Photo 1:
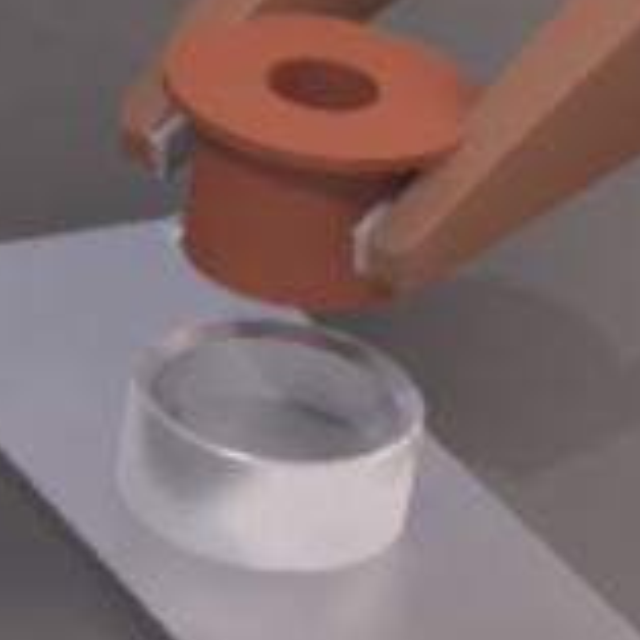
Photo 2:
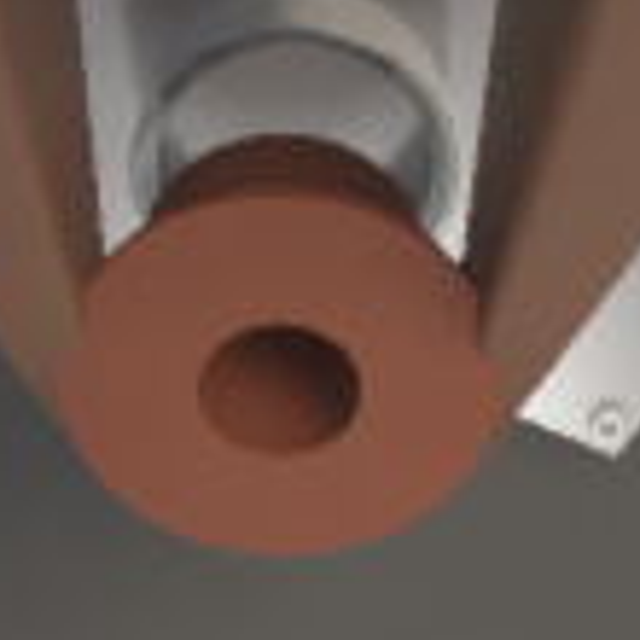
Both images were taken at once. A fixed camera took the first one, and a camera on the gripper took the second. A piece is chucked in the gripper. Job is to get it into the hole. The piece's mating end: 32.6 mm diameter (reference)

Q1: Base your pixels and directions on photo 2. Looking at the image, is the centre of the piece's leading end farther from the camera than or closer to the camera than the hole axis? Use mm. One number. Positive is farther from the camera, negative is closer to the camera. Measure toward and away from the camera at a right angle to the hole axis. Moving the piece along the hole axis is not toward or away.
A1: -0.1
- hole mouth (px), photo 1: (278,388)
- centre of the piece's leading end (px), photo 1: (294,253)
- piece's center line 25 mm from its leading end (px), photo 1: (320,95)
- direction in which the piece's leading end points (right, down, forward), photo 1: [-0.12, 0.85, 0.51]
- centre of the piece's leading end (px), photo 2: (283,259)
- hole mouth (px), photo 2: (294,178)
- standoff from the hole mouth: 21.6 mm
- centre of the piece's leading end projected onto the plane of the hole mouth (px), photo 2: (285,177)
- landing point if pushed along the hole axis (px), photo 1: (272,384)

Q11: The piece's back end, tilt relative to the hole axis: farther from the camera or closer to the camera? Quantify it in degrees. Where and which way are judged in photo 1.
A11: 0°
